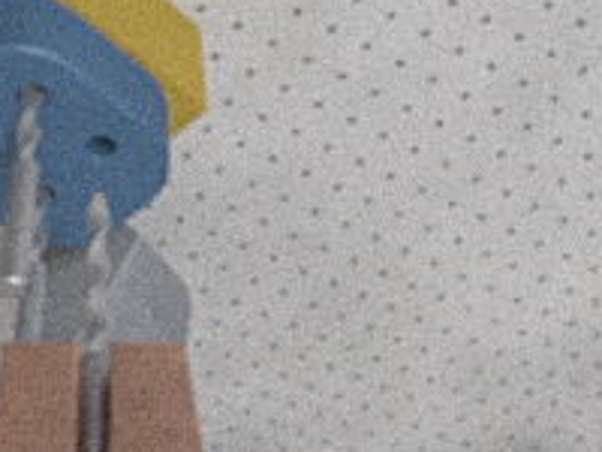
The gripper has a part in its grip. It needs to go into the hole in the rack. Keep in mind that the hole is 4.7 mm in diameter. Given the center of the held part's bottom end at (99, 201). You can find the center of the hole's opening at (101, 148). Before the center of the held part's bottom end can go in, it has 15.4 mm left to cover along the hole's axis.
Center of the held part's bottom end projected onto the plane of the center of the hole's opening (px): (101, 136)
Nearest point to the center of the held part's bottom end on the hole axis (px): (99, 214)
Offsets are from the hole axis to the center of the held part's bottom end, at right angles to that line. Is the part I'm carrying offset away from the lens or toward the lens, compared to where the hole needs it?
It's offset toward the lens.
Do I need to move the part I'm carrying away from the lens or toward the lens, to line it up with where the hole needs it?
I need to move it away from the lens.
